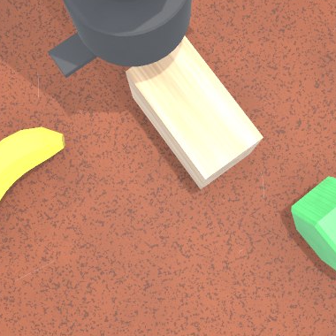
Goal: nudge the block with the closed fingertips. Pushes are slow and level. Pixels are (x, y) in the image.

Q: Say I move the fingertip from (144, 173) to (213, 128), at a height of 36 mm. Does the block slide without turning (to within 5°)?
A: No

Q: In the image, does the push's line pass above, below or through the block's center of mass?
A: Below it

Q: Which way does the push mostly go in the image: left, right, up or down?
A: right
